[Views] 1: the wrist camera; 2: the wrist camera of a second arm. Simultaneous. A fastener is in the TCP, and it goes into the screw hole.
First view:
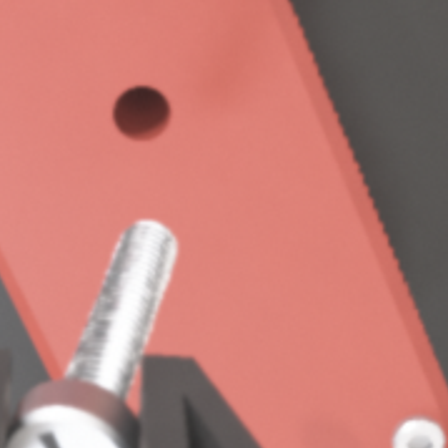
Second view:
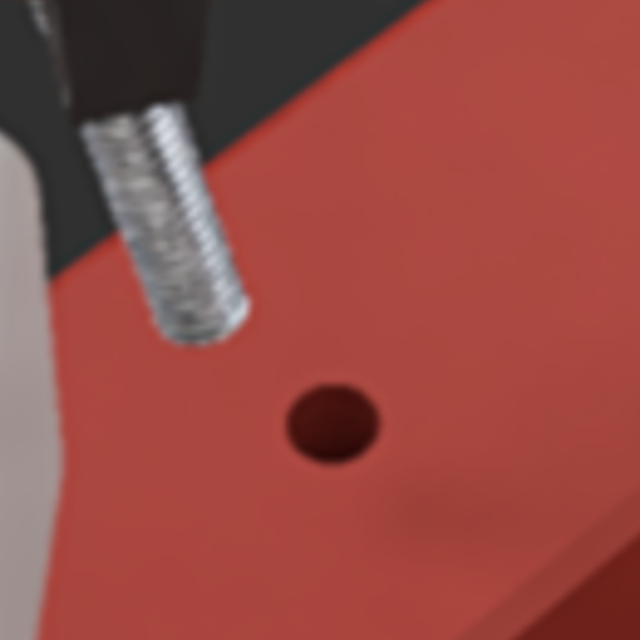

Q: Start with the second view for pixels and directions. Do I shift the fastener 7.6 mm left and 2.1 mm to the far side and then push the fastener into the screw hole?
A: Not yet. That move goes the wrong way. Tilt the fastener's rear end 9 degrees right and 10 degrees to the near side, pivoting on its tip. Shift the fastener 7.6 mm right and 2.1 mm to the far side. Then slide it straight in.
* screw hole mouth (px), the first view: (141, 113)
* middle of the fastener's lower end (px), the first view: (149, 245)
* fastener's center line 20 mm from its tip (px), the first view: (109, 352)
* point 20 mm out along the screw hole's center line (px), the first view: (145, 178)
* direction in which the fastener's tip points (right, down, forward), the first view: [0.17, -0.44, 0.88]
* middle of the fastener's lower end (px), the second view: (202, 314)
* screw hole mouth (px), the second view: (332, 423)
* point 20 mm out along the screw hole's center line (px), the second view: (318, 257)
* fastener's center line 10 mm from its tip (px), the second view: (162, 205)
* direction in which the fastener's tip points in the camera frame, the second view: [0.18, 0.62, 0.76]
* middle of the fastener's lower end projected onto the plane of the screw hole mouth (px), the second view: (222, 463)
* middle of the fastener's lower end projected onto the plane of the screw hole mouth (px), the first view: (145, 180)

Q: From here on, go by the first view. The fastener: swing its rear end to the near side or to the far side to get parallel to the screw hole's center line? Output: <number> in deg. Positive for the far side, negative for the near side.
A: -6

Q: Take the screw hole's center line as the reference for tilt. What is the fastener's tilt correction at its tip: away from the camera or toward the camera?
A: The tip needs 6° away from the camera.
